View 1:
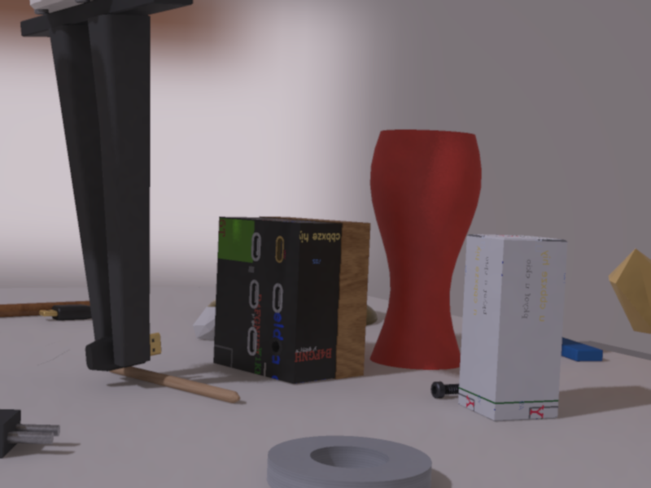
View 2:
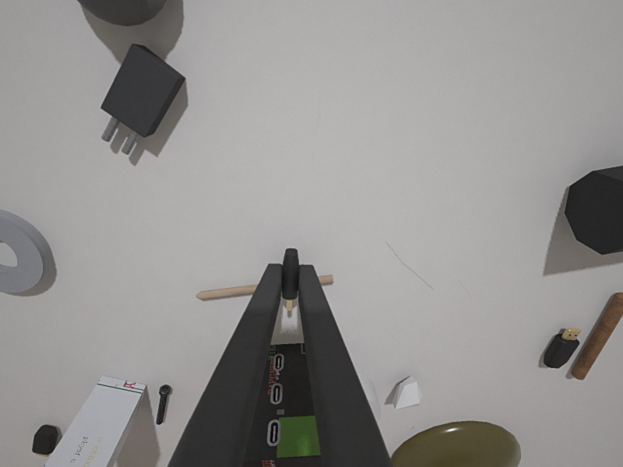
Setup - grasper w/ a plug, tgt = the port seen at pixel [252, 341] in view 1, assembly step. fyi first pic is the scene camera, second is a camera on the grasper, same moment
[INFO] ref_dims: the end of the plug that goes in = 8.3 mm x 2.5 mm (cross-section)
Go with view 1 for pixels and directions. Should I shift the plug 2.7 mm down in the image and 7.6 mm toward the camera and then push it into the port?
No. Swing the plug's rear end 6° up in the image and 7° toward the camera, pivoting on its tip. Then make that move, and push it straight in.

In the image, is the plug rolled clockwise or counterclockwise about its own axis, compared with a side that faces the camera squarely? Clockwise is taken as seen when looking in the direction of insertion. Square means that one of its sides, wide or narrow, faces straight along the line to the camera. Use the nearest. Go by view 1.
clockwise
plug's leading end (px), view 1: (159, 343)
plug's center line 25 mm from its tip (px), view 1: (97, 355)
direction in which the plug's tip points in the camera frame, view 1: [0.78, -0.12, 0.61]
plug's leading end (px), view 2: (289, 306)
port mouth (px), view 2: (278, 362)
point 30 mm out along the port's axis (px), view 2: (274, 318)
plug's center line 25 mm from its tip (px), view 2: (291, 258)
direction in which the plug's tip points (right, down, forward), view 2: [-0.06, 0.94, 0.33]
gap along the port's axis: 38.1 mm
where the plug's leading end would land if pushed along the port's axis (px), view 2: (293, 363)
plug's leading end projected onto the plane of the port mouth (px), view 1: (239, 335)

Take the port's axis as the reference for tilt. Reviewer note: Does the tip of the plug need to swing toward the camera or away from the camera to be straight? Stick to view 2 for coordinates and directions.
The tip needs to swing 6° away from the camera.
